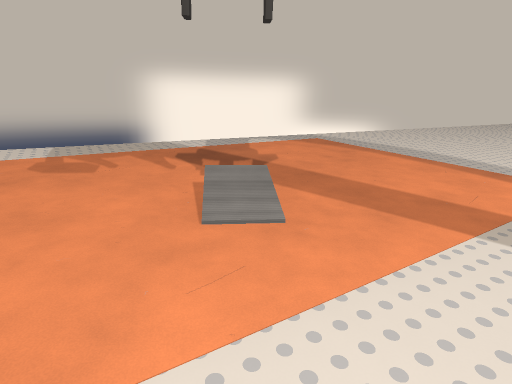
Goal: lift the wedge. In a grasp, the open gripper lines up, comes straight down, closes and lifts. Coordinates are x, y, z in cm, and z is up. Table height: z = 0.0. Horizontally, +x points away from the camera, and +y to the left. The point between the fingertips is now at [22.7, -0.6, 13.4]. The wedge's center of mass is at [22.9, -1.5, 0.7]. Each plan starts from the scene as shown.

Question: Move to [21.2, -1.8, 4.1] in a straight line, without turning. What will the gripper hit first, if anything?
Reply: Nothing

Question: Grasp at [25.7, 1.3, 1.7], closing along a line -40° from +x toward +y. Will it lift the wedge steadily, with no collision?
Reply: No

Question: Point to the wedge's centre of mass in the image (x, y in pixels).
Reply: [238, 189]

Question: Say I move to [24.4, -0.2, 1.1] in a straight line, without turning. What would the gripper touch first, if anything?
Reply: The wedge

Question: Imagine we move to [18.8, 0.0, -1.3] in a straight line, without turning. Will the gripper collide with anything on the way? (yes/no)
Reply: yes
